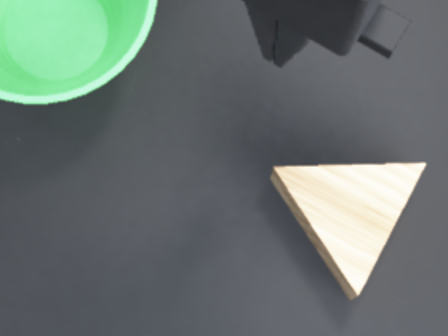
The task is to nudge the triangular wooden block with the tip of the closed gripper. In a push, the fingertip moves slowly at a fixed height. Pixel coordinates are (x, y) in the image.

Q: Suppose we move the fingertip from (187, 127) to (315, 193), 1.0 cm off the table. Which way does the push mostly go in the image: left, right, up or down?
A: right

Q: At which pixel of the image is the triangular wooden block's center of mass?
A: (348, 212)

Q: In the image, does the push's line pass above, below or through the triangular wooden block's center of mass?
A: Through it

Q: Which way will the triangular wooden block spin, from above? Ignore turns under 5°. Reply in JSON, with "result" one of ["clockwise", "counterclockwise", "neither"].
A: {"result": "neither"}
